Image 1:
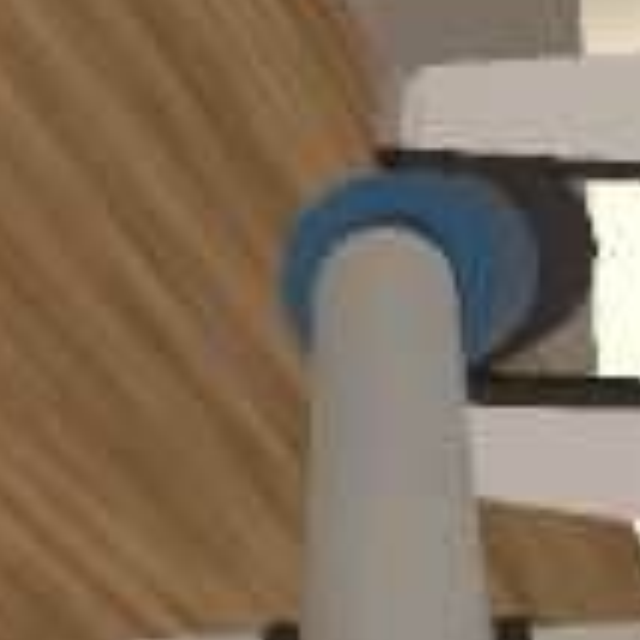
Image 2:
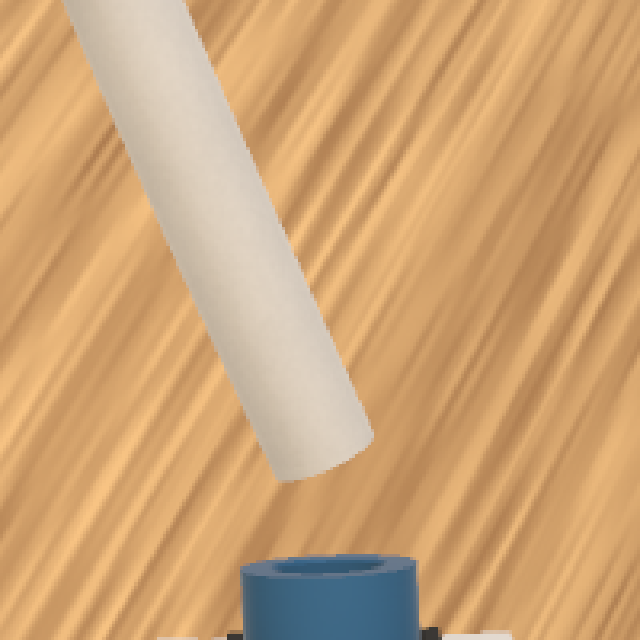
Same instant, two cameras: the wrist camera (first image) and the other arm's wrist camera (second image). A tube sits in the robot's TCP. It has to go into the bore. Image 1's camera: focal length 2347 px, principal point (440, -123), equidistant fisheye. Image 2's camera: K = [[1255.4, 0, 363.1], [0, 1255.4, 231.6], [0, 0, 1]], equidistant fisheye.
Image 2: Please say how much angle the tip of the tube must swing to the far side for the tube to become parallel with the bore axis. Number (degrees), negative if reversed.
-14

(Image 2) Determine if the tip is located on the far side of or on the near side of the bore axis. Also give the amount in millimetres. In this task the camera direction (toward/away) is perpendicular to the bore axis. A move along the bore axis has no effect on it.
Near side, 2 mm

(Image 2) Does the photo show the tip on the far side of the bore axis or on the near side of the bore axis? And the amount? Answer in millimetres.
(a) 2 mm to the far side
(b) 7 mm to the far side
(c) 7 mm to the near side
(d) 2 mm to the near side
d

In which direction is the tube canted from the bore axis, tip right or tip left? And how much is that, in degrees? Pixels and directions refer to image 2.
Right, 21 deg

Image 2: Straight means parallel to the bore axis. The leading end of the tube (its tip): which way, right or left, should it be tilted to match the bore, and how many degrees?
Left, 21°
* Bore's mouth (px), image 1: (388, 282)
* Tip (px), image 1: (385, 291)
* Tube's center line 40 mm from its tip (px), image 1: (395, 577)
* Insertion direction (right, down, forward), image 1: [0.18, 0.11, 0.98]
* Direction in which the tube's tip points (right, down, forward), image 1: [-0.04, -0.27, 0.96]
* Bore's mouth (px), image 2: (328, 565)
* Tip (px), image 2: (324, 455)
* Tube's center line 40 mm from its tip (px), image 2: (155, 77)
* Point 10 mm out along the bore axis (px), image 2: (324, 466)
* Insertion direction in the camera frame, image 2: [0.04, 0.99, -0.13]
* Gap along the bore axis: 11 mm
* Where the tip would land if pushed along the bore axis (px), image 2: (329, 568)
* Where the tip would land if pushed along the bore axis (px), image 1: (414, 282)
